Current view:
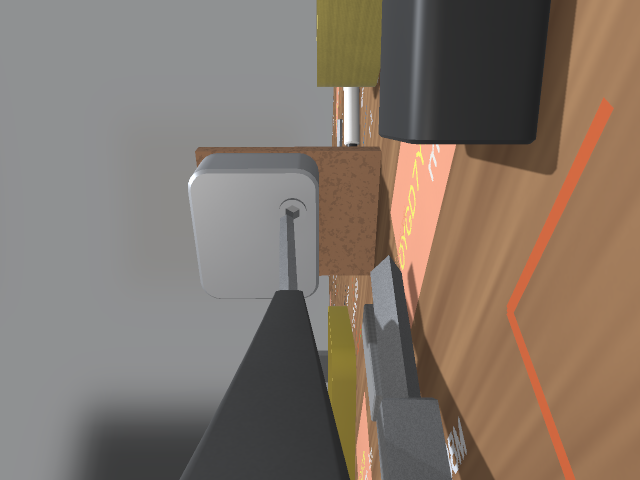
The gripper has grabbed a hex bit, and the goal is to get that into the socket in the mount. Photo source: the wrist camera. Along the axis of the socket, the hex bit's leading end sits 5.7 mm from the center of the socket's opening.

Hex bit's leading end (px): (286, 221)
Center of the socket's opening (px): (292, 212)
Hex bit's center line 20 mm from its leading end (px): (287, 243)
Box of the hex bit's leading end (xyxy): [279, 214, 293, 227]
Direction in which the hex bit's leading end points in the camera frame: [-0.07, -0.46, 0.88]
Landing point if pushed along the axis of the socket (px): (287, 215)
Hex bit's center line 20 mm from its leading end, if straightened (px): (283, 243)
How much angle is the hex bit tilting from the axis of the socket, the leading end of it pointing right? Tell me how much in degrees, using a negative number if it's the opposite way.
-4
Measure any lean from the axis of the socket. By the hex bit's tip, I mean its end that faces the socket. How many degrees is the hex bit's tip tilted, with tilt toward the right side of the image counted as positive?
-4°
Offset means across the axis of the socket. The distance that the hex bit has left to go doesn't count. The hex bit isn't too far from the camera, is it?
Yes, it is.
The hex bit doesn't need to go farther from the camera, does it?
No, it doesn't.
